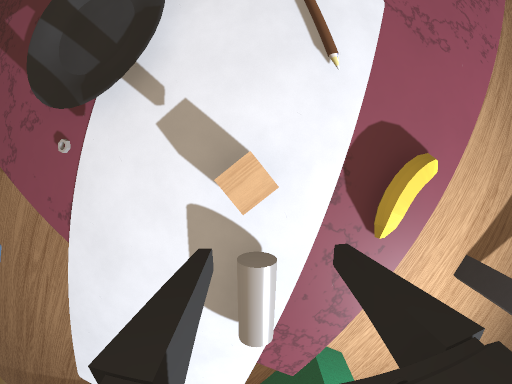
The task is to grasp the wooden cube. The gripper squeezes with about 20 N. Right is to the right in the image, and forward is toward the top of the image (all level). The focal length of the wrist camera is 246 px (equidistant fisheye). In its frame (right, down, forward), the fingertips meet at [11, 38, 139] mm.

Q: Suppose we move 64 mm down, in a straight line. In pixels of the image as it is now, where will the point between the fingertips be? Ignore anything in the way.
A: [267, 227]

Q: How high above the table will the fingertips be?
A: 12 mm

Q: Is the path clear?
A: Yes.

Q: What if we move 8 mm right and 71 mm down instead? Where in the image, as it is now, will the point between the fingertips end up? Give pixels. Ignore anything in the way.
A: [276, 224]

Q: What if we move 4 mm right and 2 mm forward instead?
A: [282, 254]
